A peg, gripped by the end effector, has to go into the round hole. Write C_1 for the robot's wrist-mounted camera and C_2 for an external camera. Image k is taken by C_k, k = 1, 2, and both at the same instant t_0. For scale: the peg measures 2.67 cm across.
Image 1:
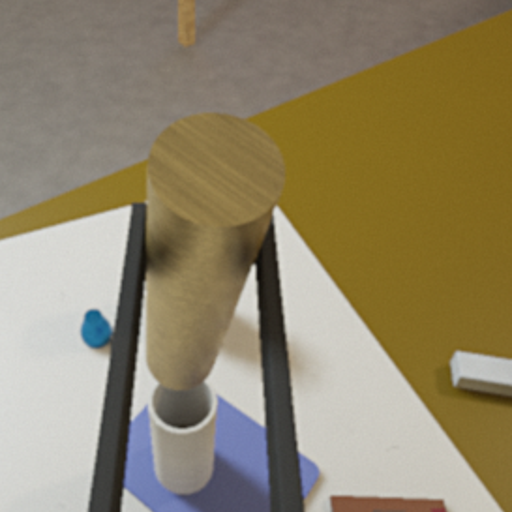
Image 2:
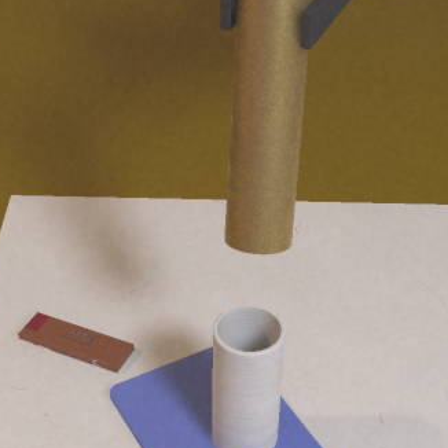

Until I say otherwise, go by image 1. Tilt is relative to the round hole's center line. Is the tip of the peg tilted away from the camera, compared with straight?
Yes
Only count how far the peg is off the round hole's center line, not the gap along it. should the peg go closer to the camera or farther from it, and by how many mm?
farther from the camera, 4.9 mm
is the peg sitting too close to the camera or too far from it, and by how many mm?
too close to the camera, 4.9 mm
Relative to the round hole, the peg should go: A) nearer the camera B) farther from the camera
B
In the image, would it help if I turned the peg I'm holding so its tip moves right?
Yes
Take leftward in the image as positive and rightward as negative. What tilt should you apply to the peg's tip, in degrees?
-4°
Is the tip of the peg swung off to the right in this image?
No.
